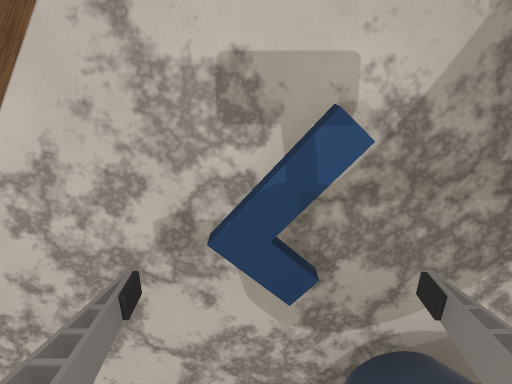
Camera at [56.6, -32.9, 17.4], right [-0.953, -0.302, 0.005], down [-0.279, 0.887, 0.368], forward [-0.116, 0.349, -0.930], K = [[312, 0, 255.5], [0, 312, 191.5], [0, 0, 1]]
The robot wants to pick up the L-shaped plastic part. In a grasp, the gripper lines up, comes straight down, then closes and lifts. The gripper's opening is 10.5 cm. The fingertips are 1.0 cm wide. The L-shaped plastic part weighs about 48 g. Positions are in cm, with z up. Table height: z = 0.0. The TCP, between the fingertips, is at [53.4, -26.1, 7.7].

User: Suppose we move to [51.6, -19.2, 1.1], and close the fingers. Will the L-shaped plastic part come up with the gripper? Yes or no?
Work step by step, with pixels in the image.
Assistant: Open fingertips: [184, 306] and [343, 306]
Their height above the table: 1.1 cm
Way in: clear.
The fingers overlap it by 0.3 cm from their tips.
They only catch its edge, so the first finger pushes it aside.
Answer: No
